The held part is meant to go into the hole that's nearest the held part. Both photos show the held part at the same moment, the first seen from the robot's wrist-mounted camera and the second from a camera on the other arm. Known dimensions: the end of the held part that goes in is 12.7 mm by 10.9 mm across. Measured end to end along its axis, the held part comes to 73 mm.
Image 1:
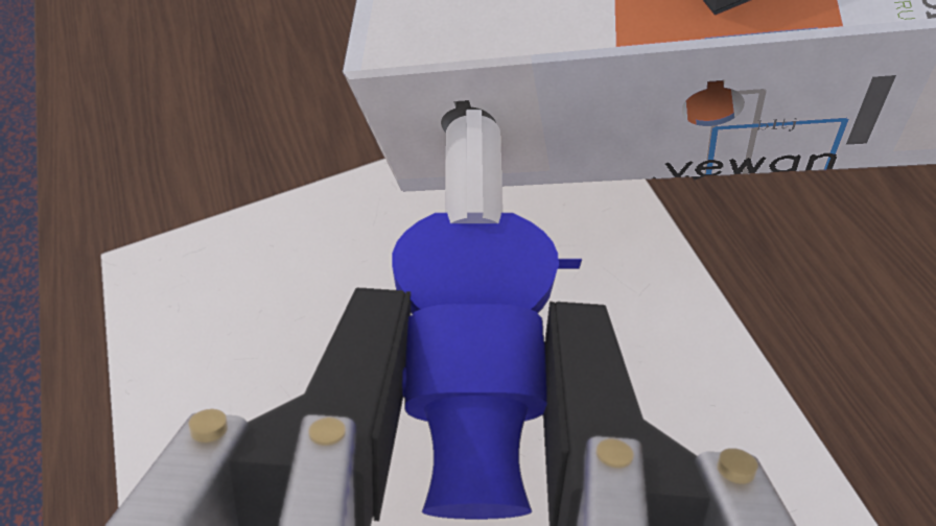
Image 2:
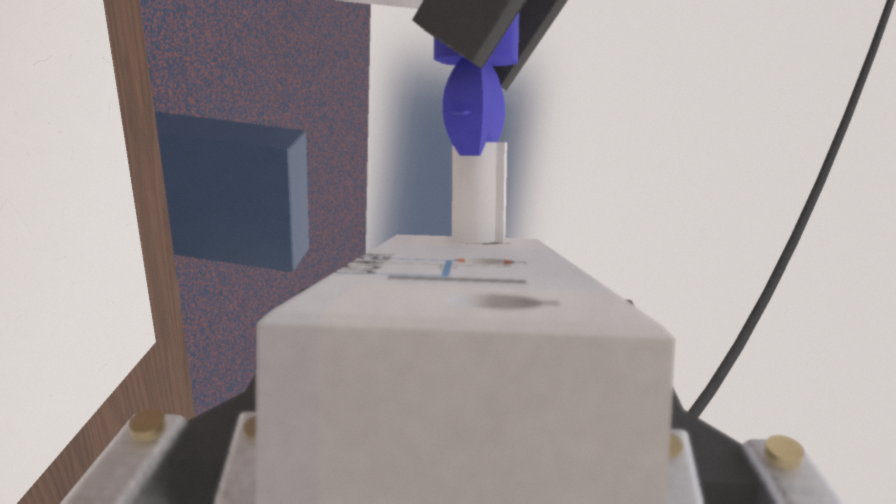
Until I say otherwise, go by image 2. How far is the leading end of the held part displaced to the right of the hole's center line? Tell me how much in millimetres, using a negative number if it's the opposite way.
-1.5

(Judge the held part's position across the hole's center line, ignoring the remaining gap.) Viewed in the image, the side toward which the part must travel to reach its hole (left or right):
Right

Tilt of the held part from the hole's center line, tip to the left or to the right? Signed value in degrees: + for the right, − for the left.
1

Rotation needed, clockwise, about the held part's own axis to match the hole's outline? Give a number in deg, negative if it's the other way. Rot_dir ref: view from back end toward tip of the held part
-12

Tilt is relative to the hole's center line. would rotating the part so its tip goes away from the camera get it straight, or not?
no

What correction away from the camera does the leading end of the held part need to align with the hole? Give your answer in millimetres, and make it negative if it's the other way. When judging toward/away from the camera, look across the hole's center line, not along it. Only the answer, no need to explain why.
0.7
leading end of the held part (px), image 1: (473, 131)
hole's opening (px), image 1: (468, 124)
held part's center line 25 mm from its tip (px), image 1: (474, 240)
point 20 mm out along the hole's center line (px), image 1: (461, 210)
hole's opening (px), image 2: (480, 242)
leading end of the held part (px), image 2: (474, 240)
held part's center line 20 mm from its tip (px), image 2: (475, 156)
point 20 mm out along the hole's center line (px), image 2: (483, 159)
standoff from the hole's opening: 0.5 mm
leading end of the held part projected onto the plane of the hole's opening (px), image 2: (474, 242)
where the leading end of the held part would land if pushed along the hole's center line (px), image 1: (473, 129)

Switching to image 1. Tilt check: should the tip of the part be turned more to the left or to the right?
right
